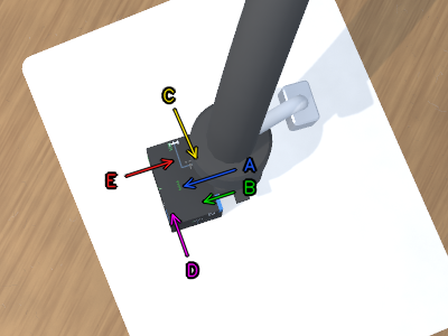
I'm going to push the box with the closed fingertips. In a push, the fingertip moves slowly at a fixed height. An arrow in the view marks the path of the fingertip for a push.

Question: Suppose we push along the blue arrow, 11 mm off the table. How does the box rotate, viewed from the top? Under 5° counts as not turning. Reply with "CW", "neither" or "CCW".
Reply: neither
